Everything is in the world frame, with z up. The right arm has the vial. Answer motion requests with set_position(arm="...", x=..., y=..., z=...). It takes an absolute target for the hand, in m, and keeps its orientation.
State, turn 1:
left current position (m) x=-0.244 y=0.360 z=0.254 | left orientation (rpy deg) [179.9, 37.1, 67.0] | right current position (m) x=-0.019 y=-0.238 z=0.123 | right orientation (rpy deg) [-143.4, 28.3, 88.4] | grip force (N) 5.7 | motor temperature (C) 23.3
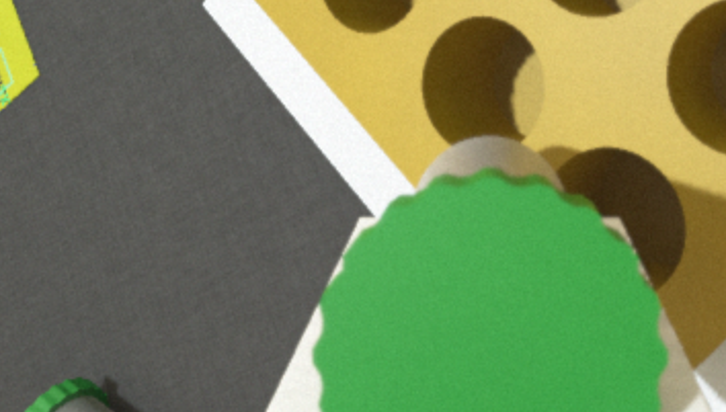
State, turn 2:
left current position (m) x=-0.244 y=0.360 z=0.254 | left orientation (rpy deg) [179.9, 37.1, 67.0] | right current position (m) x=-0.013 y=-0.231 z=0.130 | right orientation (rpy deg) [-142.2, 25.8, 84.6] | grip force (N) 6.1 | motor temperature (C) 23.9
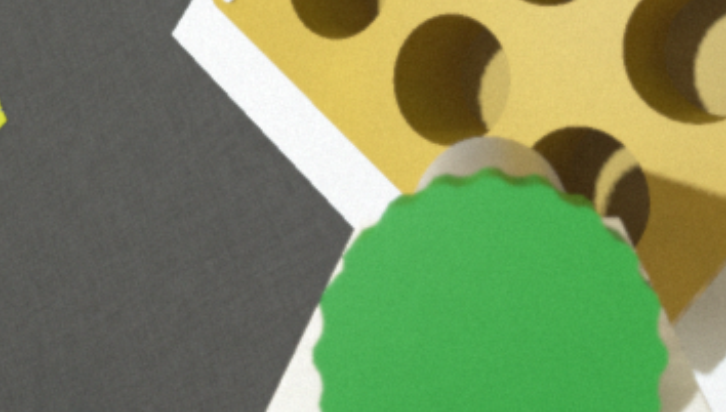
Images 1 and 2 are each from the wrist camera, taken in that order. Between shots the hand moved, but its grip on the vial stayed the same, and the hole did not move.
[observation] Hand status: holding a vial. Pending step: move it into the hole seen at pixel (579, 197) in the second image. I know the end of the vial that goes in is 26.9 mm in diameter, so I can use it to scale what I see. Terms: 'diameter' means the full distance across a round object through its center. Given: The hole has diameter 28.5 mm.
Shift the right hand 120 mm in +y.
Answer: set_position(arm="right", x=-0.013, y=-0.111, z=0.130)

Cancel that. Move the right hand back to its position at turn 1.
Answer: set_position(arm="right", x=-0.019, y=-0.238, z=0.123)
